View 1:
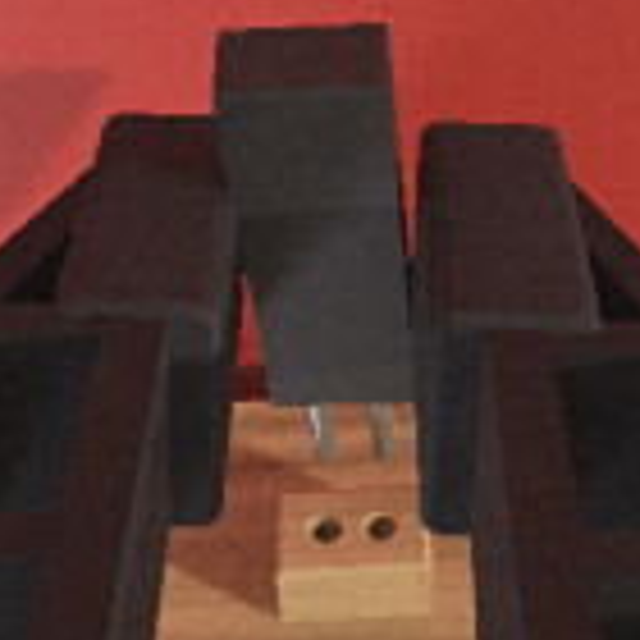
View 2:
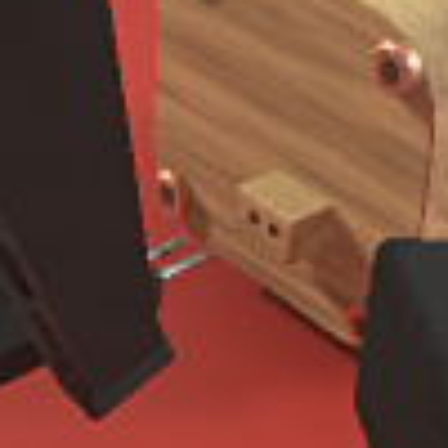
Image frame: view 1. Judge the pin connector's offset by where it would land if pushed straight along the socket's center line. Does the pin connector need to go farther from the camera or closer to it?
Farther from the camera, by 0.6 mm.

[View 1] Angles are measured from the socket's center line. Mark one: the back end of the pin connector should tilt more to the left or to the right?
right

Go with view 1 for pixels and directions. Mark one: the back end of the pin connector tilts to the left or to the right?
left
